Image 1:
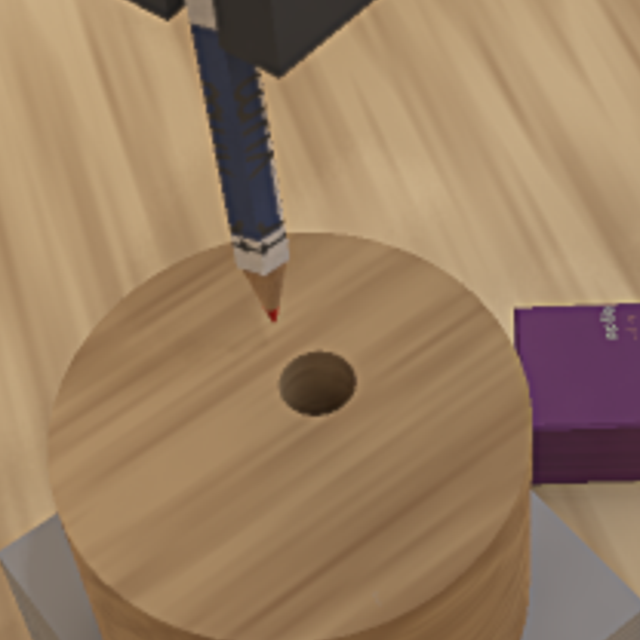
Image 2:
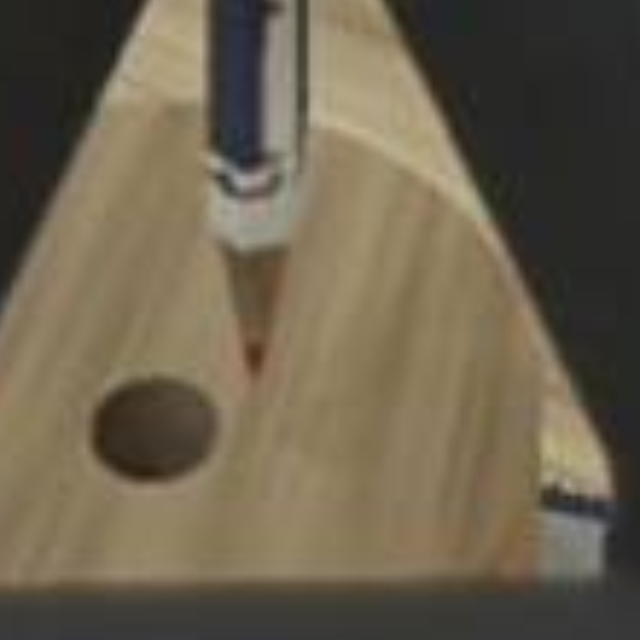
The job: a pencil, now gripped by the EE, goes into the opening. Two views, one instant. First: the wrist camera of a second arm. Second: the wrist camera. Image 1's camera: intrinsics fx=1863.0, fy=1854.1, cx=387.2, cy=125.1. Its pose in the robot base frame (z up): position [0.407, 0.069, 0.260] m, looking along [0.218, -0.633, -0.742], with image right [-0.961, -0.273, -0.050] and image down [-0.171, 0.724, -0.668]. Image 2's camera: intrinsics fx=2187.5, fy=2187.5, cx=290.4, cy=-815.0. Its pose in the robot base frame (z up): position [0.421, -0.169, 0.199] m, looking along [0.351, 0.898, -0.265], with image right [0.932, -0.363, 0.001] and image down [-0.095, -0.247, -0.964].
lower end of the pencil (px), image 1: (273, 320)
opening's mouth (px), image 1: (317, 383)
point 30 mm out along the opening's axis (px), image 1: (296, 227)
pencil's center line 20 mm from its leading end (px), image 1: (255, 214)
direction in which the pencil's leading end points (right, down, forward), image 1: [0.06, 0.67, 0.74]
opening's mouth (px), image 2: (155, 428)
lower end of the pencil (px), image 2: (254, 374)
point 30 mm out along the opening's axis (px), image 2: (148, 65)
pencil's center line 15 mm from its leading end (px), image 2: (256, 192)
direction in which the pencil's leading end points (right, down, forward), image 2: [-0.01, 0.96, 0.26]
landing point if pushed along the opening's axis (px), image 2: (254, 442)
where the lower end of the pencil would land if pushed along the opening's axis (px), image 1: (278, 348)

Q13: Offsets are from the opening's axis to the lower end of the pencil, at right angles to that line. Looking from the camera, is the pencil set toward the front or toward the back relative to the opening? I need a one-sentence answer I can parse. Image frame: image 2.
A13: It is set toward the front.

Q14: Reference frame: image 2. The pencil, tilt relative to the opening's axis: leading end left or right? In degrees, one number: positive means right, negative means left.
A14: -1

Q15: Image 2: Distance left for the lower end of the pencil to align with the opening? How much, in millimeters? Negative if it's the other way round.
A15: 7.0

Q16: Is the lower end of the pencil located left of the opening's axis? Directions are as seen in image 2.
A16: no
